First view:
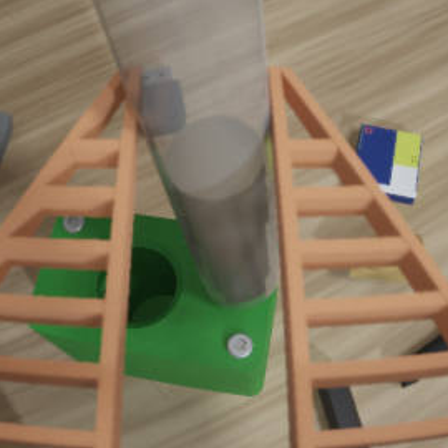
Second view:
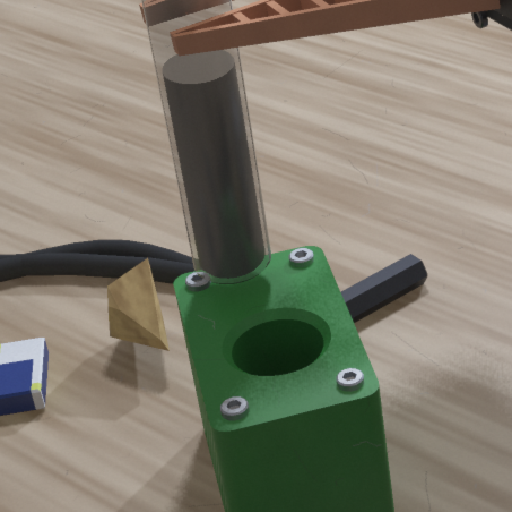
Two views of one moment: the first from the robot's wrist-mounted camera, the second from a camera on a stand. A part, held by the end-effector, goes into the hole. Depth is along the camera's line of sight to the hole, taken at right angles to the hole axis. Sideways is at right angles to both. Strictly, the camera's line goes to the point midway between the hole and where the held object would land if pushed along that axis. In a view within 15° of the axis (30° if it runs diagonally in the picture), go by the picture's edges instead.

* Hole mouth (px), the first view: (134, 282)
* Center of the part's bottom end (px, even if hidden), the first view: (240, 273)
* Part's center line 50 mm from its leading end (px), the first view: (215, 159)
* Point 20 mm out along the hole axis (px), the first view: (115, 250)
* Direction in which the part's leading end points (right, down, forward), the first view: [0.13, 0.58, 0.80]
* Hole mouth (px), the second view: (276, 340)
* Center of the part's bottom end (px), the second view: (233, 262)
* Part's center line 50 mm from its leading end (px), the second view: (199, 69)
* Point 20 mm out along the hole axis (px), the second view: (263, 264)
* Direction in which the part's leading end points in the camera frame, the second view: [0.06, 0.82, 0.57]
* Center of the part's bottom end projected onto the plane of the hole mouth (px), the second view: (236, 281)
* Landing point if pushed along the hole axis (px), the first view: (241, 281)
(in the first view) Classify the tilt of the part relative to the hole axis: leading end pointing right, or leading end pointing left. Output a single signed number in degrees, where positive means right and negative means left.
2
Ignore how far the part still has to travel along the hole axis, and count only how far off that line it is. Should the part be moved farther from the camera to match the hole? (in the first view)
Yes
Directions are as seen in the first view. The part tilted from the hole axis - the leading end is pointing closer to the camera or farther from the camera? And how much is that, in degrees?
Closer, 1°
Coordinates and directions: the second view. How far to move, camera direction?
24.7 mm toward the camera.
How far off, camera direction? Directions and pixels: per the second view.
24.7 mm too far from the camera.
